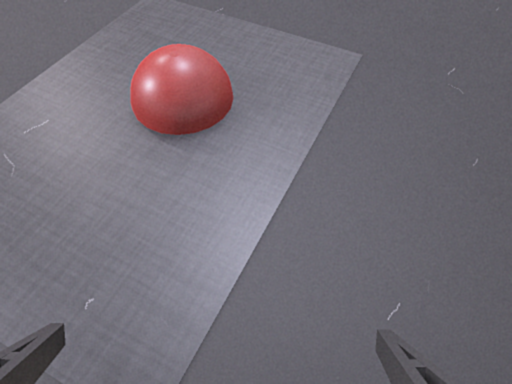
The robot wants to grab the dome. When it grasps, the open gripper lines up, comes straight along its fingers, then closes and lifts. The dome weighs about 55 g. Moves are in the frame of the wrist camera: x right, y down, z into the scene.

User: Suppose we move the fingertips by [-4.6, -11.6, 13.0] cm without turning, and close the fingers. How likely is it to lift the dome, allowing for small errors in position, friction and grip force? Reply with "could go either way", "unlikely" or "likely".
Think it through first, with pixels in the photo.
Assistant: Open fingertips: [98, 85] and [243, 88]
Their height above the table: 1.3 cm
Way in: clear.
The fingers overlap it by 2.4 cm from their tips.
Width at the pads: 6.5 cm
Once gripped, the pads press on it about 25° from head-on.
Weight: about 55 g
Center of mass: [180, 82]
The pads can hold that.
Answer: likely

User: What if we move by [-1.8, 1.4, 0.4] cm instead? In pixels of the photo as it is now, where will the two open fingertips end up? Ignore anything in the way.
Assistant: [14, 371] and [314, 376]

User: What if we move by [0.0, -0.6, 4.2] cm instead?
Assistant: [116, 282] and [344, 286]

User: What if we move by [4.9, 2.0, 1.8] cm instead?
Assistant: [226, 369] and [495, 374]

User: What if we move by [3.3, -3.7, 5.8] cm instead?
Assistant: [199, 207] and [405, 211]
